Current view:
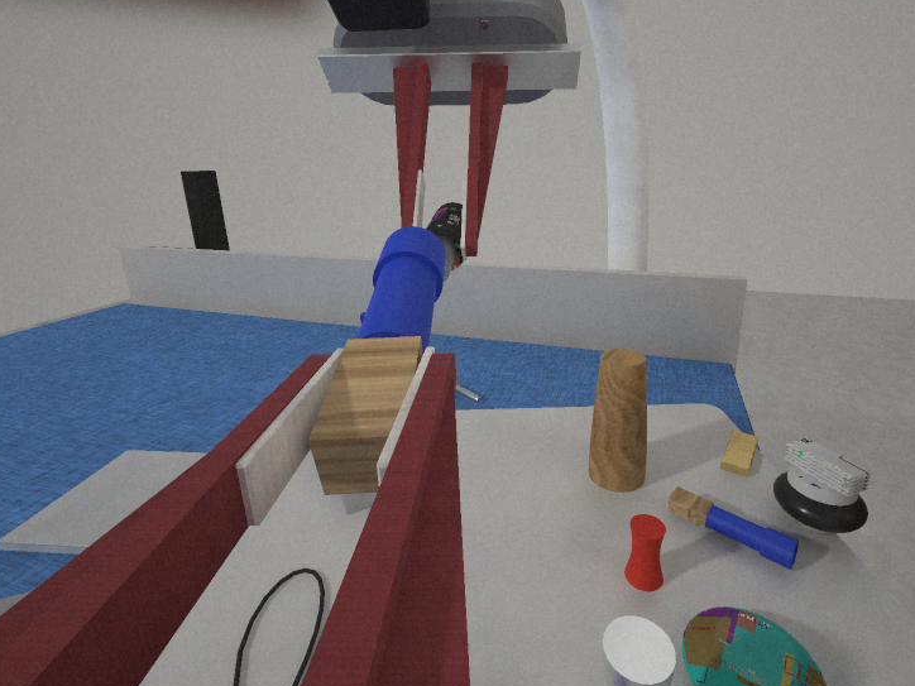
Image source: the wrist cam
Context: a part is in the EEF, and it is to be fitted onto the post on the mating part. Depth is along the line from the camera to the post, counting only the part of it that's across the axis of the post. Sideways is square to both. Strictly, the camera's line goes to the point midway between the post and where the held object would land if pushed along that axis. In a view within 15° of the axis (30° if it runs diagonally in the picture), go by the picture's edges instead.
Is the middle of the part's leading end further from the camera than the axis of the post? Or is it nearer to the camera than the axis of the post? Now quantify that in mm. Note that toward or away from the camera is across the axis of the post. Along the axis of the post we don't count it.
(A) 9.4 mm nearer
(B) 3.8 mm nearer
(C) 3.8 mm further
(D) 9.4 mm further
A
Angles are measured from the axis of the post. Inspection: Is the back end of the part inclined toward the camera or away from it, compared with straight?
The back end is inclined 5° away from the camera.
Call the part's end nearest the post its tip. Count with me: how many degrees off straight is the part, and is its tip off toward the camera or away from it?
5 degrees, toward the camera.
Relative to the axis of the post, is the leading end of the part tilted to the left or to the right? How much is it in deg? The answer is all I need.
Left, 7°
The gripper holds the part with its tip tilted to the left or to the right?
The tip is tilted to the left.
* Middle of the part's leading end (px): (414, 255)
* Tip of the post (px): (433, 269)
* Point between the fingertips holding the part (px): (388, 368)
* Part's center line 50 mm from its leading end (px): (391, 350)
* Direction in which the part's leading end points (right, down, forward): [-0.05, -0.50, 0.86]
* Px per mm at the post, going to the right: 2.8
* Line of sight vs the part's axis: 26°
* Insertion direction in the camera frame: [0.01, -0.39, 0.92]
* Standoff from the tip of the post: 20.5 mm
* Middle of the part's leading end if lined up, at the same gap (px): (424, 290)
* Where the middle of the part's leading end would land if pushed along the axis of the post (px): (425, 237)
